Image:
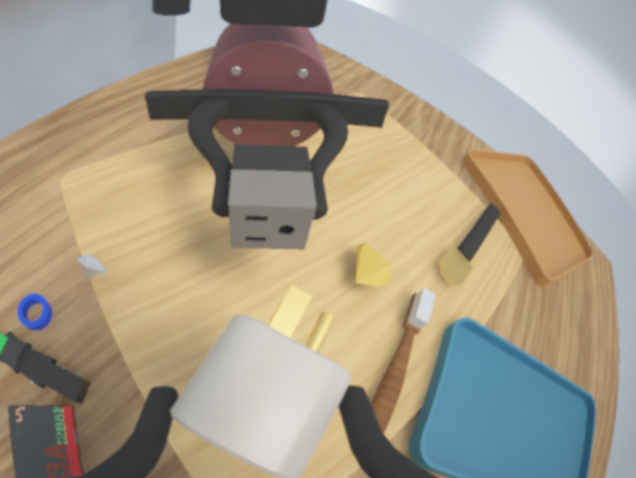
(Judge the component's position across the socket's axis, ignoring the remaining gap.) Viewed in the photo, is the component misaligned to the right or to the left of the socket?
Right
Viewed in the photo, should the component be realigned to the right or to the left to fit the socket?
Left
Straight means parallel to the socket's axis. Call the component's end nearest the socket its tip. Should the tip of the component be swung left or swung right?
It should be swung left.
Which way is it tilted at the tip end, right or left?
right
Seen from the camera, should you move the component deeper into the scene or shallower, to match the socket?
Deeper
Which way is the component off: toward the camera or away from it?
Toward the camera, 6 mm.
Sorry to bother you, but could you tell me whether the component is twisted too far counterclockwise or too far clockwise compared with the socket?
Clockwise
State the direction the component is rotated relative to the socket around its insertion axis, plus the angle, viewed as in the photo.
clockwise, 8°
